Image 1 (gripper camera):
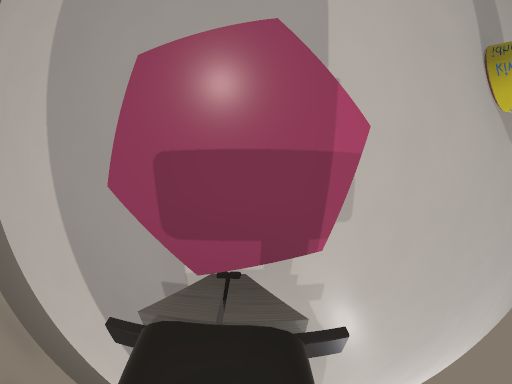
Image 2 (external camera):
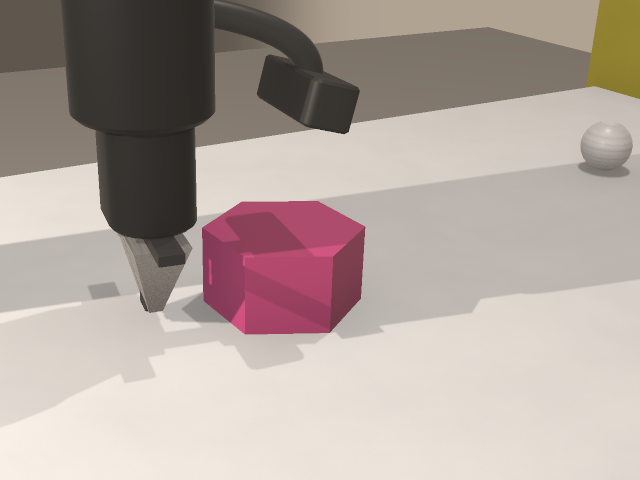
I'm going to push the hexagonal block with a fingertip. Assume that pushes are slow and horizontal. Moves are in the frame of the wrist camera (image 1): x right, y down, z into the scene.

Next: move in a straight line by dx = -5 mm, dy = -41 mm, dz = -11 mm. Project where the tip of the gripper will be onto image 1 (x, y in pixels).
(214, 206)

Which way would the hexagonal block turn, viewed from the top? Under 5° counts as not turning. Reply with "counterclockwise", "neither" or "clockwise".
clockwise
